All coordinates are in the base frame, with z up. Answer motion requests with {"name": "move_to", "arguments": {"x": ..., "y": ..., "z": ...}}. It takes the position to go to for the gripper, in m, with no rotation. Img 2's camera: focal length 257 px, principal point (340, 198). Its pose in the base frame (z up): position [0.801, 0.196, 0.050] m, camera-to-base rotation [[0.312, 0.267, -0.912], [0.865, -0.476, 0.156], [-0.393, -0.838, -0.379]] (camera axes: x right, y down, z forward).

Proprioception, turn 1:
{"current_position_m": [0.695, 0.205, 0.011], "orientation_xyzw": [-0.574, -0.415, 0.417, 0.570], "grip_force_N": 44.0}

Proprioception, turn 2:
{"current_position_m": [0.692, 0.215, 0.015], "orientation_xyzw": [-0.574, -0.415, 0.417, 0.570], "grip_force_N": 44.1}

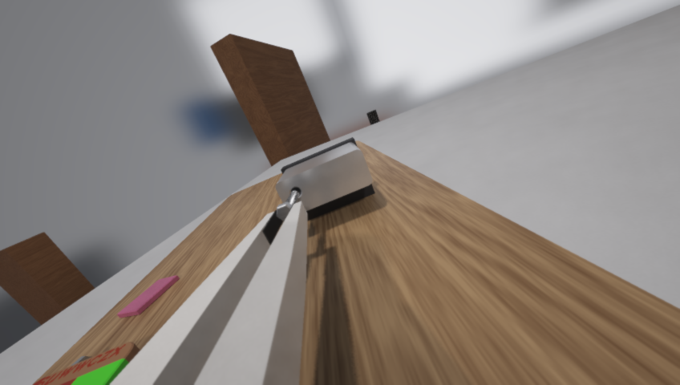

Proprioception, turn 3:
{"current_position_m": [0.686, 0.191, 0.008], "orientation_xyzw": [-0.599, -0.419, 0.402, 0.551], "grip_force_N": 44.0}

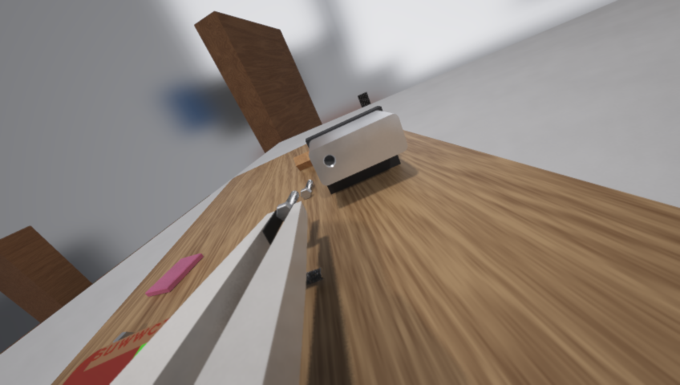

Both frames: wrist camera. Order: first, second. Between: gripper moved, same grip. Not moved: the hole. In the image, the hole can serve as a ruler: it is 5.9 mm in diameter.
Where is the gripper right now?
[0.686, 0.191, 0.008]

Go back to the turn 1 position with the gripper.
{"name": "move_to", "arguments": {"x": 0.695, "y": 0.205, "z": 0.011}}
